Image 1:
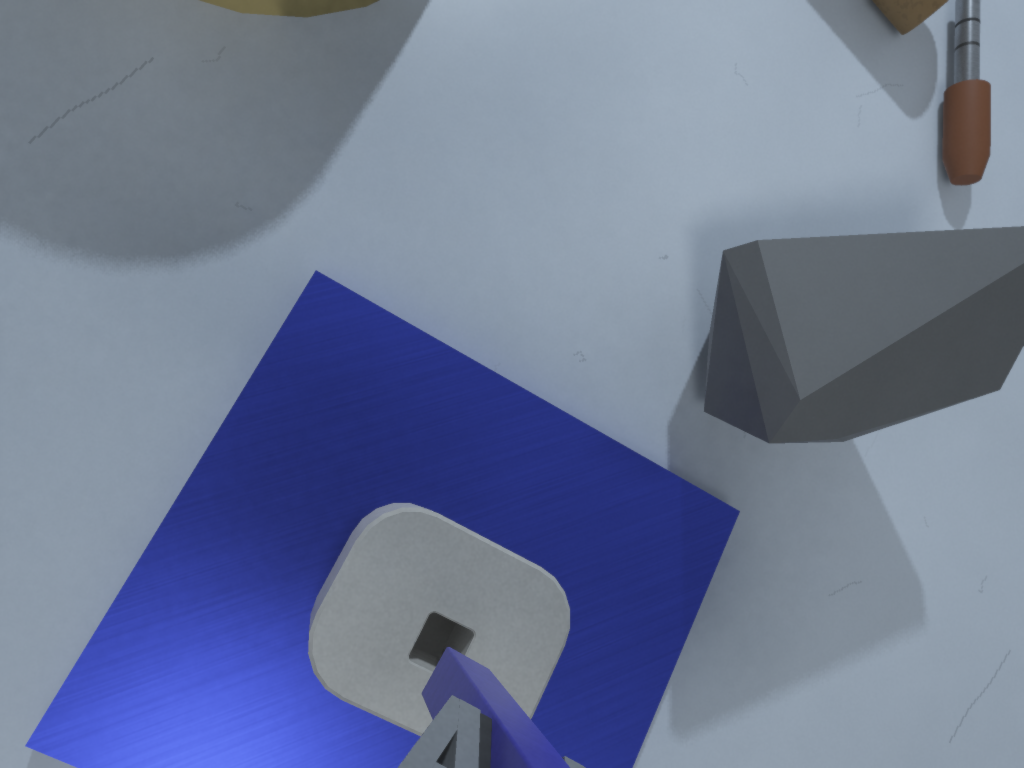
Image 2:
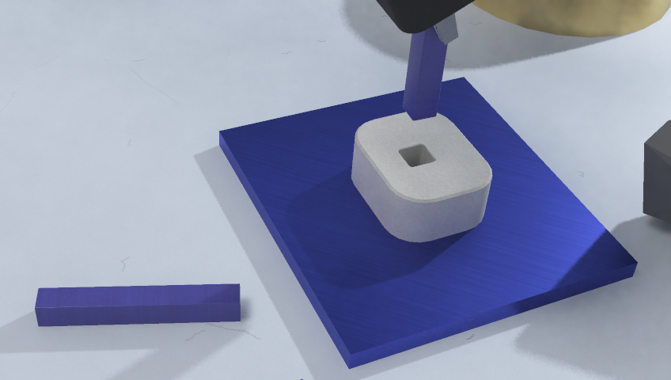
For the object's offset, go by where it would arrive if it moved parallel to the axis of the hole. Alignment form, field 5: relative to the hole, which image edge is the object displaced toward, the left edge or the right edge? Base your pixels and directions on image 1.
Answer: Left edge
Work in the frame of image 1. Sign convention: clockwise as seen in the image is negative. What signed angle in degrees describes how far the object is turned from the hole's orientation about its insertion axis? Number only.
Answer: -3
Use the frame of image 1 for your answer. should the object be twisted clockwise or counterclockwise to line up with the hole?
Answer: counterclockwise
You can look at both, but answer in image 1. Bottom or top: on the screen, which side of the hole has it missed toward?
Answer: bottom
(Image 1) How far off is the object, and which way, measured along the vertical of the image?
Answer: 1.3 mm toward the bottom
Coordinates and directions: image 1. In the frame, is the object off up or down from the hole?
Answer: down
